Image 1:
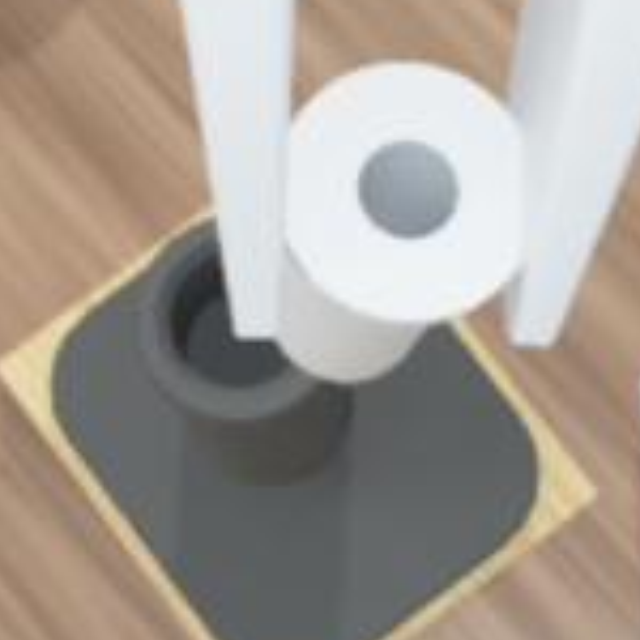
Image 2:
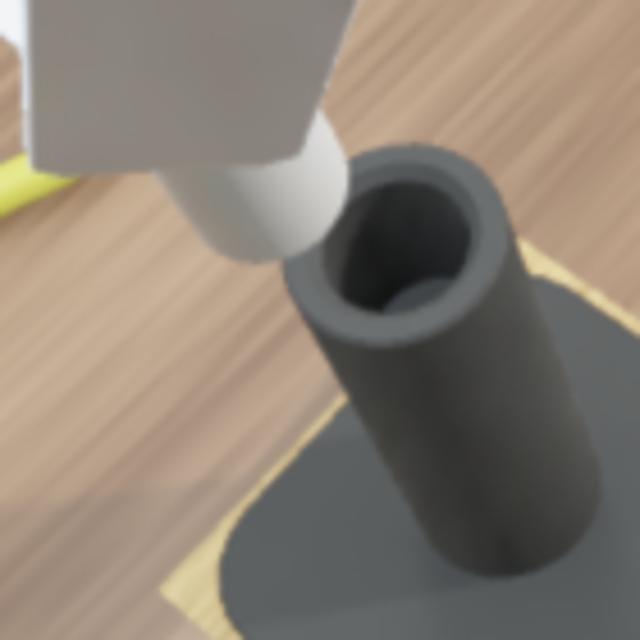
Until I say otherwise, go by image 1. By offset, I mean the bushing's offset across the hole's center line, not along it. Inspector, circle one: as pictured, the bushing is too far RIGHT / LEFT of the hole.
Right

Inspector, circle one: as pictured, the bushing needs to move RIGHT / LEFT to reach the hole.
Left

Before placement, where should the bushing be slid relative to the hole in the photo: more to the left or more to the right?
It should be slid more to the left.

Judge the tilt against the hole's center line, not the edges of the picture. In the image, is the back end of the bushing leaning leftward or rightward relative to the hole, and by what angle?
Rightward, 7.3°

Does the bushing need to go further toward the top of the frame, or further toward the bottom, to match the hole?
Further toward the top
